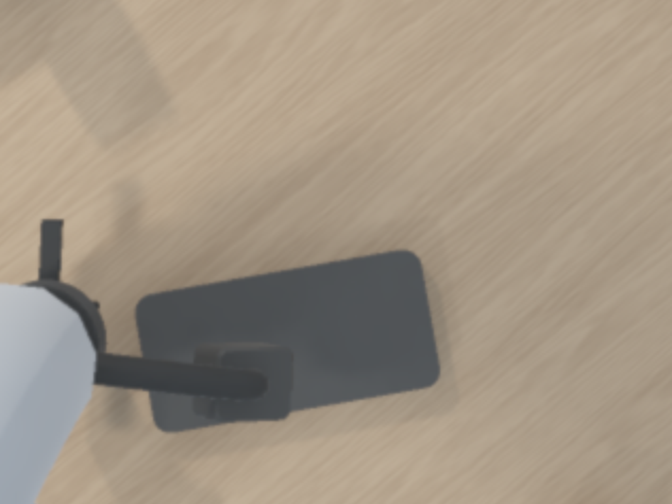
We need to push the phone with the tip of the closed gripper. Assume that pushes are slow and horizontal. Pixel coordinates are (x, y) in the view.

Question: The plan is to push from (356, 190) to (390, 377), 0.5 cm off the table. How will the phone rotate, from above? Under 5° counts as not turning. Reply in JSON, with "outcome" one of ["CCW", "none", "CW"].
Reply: {"outcome": "CW"}
